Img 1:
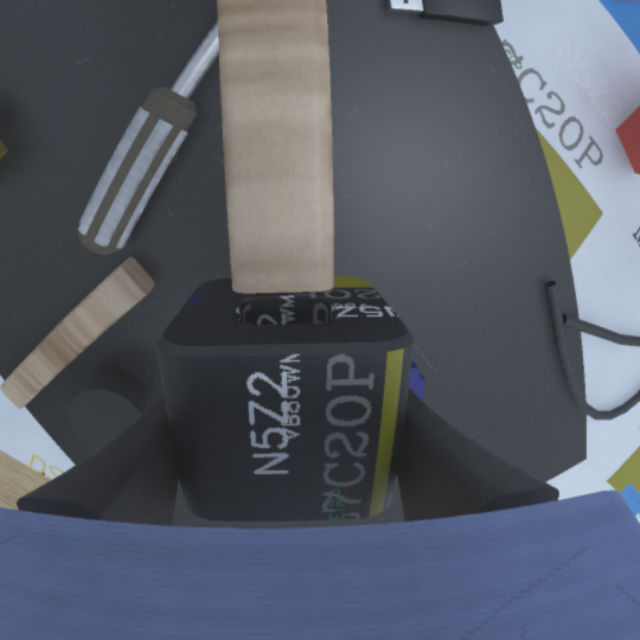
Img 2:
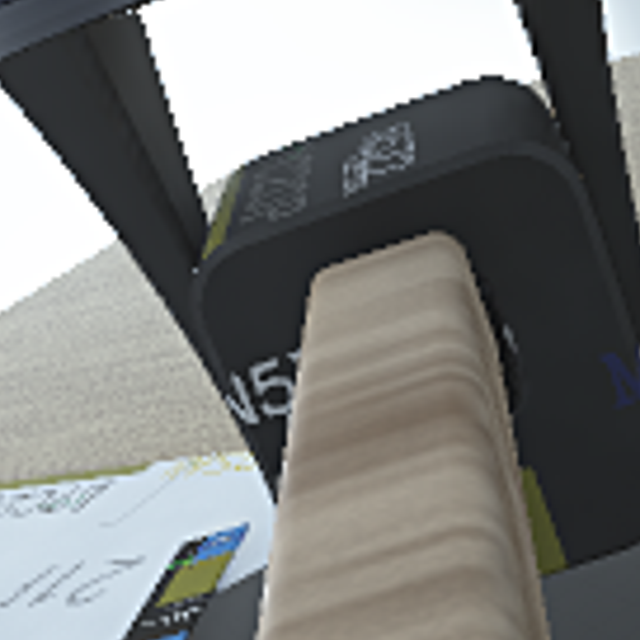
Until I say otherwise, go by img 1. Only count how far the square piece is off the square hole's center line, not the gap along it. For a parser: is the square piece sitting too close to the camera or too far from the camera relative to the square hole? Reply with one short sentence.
It is too close to the camera.

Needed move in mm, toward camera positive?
-7.1 mm

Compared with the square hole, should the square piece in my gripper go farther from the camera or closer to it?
It should go farther from the camera.

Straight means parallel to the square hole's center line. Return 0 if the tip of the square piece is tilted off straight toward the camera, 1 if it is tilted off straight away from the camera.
1

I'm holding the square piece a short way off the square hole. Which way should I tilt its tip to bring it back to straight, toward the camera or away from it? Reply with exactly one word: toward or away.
toward
